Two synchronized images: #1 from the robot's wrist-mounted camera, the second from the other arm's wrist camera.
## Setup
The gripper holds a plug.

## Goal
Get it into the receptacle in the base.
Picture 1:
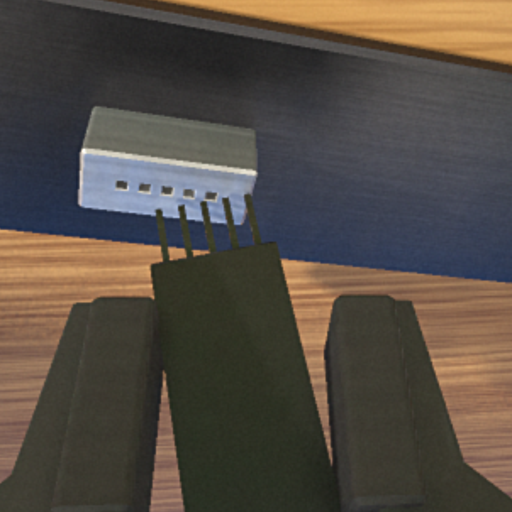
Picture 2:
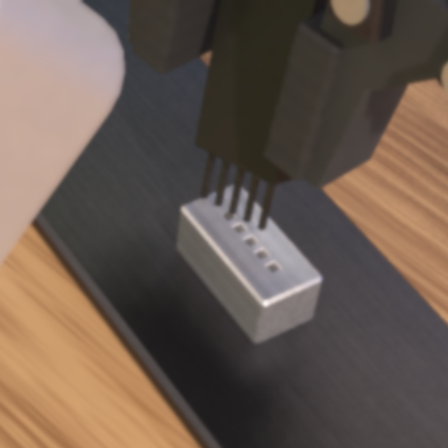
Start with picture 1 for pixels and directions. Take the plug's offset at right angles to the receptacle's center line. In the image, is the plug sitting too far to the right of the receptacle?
Yes

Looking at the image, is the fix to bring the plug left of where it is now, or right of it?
The fix is to bring it left.

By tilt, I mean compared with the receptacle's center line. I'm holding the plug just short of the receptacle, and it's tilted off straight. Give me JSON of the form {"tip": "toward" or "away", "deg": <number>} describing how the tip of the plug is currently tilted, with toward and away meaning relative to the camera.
{"tip": "toward", "deg": 16}

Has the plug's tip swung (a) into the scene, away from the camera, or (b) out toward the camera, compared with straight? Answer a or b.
b

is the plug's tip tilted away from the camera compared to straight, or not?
no

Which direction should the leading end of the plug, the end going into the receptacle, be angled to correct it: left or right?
right

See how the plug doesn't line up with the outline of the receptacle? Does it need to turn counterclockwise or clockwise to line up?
clockwise

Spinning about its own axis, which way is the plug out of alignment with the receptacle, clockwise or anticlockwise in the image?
It's out anticlockwise.

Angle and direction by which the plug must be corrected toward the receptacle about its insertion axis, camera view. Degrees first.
11° clockwise
